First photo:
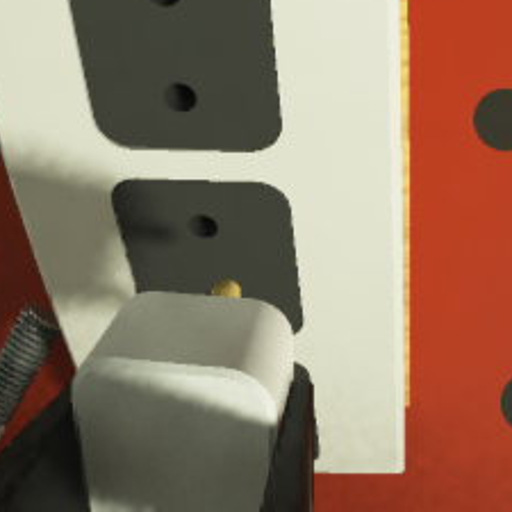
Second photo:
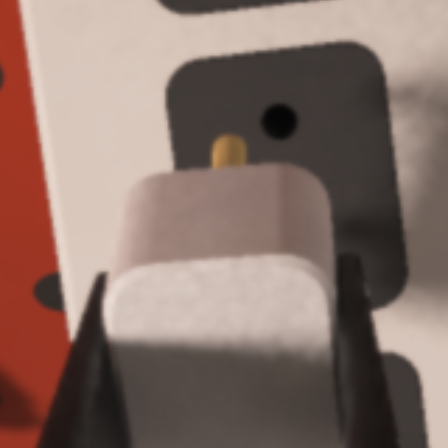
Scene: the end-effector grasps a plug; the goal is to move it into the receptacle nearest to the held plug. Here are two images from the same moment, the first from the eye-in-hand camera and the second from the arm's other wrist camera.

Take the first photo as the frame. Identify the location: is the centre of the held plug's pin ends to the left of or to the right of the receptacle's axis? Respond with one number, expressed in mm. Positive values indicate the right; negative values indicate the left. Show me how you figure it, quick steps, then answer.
Tip at x=229, y=341, receptacle at x=210, y=265
Gap along the axis ≈ 18.5 mm
Pushed straight in, it lands at x=244, y=266
Its miss has a component of 34.0 px to the right
Scale that way ≈ 5.49 px/mm
Offset = 34.0 / 5.49 = 6.2 mm
=> 6.2

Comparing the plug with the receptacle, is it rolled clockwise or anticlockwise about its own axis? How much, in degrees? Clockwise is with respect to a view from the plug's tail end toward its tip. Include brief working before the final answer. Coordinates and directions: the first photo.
Across its tip, its midline runs from x=216, y=340 to x=241, y=342
Matched to the receptacle, that would run from x=216, y=341 to x=241, y=342
So it's rolled about 2° clockwise
=> 2° clockwise

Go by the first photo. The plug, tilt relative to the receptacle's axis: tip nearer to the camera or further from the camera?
further

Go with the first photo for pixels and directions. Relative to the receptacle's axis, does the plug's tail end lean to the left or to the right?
left

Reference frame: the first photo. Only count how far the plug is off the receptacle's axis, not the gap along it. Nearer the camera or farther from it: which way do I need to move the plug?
Farther from it.

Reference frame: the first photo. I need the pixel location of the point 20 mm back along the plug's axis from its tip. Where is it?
x=206, y=401

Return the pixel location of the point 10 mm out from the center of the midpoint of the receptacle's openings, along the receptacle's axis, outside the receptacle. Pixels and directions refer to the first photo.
x=200, y=303

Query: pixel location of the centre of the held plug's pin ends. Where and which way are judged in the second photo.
x=237, y=209

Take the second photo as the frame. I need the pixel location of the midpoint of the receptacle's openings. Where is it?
x=287, y=186

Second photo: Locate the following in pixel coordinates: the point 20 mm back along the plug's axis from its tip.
x=234, y=291

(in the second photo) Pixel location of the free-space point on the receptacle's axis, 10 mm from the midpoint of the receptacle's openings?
x=286, y=195

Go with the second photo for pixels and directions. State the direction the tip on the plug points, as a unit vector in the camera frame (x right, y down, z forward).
[-0.05, -0.50, 0.86]

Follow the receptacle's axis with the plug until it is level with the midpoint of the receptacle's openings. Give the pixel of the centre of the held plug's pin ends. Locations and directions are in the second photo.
x=243, y=191

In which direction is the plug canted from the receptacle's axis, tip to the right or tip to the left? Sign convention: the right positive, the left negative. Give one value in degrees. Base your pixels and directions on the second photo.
-1
